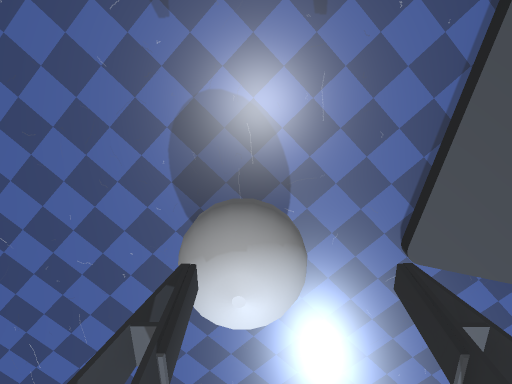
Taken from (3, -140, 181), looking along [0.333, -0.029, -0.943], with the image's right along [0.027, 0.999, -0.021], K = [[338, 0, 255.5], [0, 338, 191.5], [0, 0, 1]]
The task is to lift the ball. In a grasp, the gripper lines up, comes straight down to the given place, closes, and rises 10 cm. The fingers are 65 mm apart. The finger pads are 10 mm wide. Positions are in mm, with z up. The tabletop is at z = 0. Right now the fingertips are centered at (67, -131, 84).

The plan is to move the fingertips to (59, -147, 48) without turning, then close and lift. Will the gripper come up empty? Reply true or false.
true

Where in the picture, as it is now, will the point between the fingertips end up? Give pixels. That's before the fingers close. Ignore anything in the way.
(250, 212)

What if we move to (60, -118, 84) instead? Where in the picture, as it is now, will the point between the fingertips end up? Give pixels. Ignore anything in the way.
(336, 257)

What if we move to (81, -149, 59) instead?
(246, 271)
